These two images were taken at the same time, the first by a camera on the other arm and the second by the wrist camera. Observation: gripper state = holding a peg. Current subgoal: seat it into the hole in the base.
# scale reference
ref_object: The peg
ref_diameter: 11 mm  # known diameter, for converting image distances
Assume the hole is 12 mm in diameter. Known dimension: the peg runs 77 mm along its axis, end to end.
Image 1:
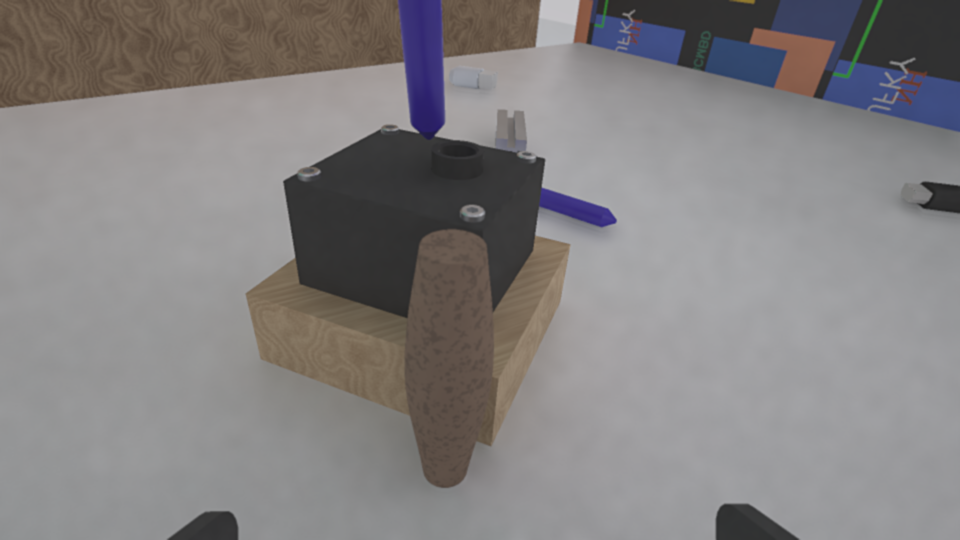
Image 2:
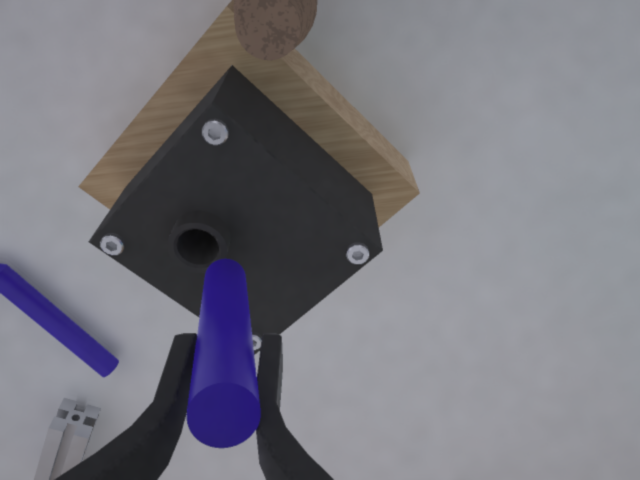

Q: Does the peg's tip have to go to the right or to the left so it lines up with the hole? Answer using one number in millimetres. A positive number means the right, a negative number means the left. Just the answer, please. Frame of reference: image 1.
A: 9.3
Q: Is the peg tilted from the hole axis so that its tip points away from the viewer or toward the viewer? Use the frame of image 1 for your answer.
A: away
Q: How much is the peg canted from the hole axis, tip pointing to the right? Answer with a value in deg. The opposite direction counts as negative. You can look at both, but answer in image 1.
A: 3
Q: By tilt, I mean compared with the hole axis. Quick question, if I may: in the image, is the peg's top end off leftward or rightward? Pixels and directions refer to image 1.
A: It is off 3° leftward.
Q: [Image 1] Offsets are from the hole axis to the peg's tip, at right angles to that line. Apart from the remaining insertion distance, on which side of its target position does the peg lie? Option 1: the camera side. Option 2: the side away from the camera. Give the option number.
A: 2
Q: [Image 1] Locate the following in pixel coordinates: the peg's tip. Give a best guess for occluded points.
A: x=429, y=137
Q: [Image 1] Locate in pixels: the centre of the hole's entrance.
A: x=457, y=149
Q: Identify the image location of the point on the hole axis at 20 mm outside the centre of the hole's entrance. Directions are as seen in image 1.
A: x=460, y=84
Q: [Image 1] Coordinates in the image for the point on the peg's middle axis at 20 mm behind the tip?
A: x=425, y=82
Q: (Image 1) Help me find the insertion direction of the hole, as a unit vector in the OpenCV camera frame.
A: [-0.06, 0.83, 0.55]
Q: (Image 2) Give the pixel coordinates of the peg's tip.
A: x=225, y=271
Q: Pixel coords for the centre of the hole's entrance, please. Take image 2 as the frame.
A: x=197, y=248
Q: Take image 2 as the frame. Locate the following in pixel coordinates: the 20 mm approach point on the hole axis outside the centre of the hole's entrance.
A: x=182, y=291
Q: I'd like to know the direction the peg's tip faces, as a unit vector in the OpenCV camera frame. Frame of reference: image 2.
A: [-0.16, -0.23, 0.96]
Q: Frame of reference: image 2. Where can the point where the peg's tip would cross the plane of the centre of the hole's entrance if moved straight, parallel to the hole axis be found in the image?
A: x=226, y=266
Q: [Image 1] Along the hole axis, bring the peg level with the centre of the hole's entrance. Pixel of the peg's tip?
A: x=428, y=144
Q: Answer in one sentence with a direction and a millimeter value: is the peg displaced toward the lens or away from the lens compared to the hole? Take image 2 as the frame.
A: It is displaced 3.4 mm away from the lens.
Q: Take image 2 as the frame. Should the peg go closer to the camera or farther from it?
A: Closer
